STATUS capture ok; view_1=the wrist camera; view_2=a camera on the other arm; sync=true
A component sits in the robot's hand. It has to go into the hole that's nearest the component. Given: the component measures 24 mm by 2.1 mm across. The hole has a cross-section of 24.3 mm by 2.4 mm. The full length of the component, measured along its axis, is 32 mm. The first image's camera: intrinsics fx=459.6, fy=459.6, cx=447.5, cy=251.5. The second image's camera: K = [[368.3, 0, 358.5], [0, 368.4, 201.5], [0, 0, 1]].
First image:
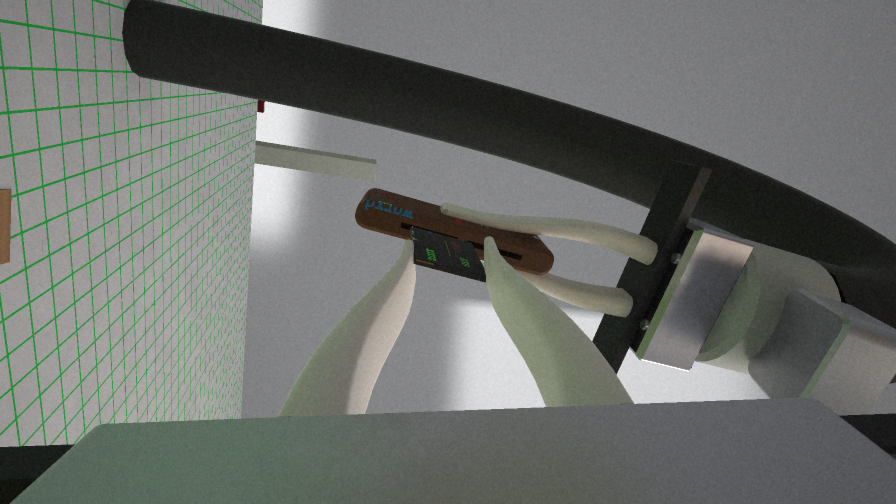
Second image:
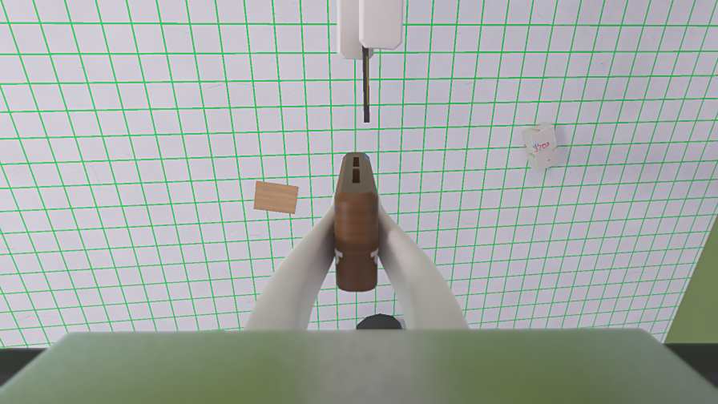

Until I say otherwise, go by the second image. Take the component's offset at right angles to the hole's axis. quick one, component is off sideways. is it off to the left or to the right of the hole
to the right
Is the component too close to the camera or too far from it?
Too close
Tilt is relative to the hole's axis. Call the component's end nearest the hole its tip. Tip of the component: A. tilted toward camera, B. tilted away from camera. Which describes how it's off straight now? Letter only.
B
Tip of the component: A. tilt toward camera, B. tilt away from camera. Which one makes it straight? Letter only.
A
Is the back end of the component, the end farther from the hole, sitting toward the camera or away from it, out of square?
Toward the camera
